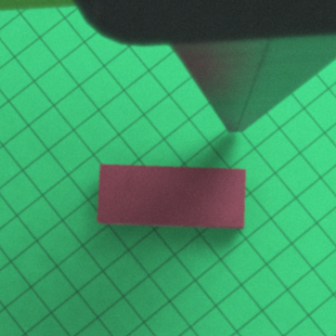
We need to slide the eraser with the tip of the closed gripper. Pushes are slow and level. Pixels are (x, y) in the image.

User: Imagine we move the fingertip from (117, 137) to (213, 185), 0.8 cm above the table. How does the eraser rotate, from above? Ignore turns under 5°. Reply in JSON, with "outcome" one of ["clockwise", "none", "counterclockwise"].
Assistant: {"outcome": "clockwise"}
